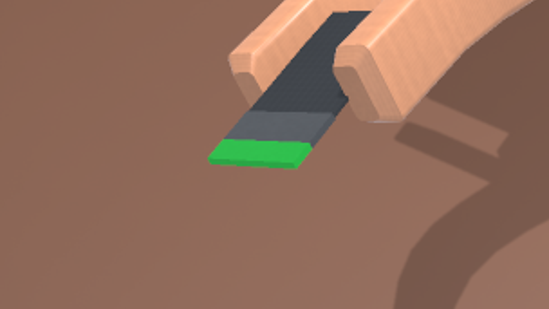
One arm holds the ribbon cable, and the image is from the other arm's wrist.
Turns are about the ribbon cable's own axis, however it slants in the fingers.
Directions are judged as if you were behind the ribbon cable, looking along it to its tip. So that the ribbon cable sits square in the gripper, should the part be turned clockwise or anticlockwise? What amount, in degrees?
Clockwise, 5°
